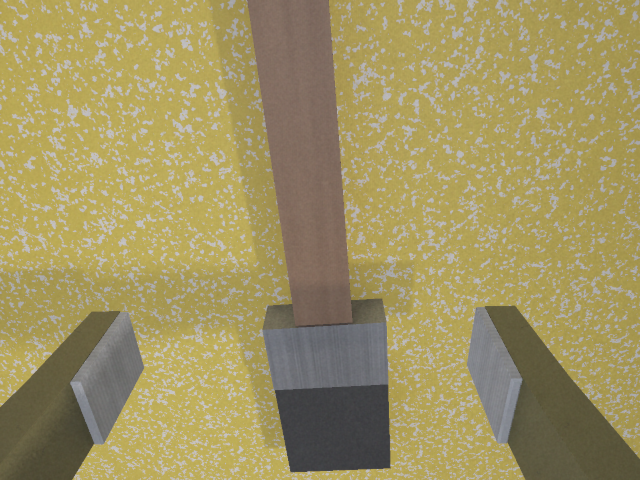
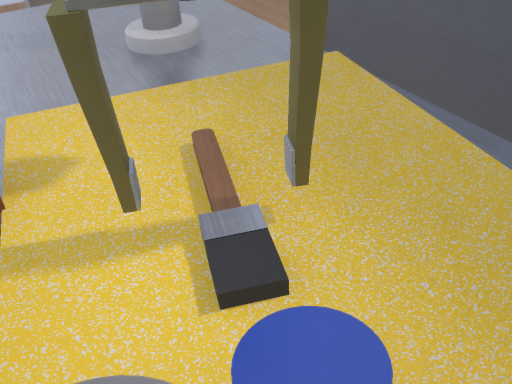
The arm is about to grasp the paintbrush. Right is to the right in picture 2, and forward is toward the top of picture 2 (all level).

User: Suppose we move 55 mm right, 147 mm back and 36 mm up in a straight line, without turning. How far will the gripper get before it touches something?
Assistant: All the way
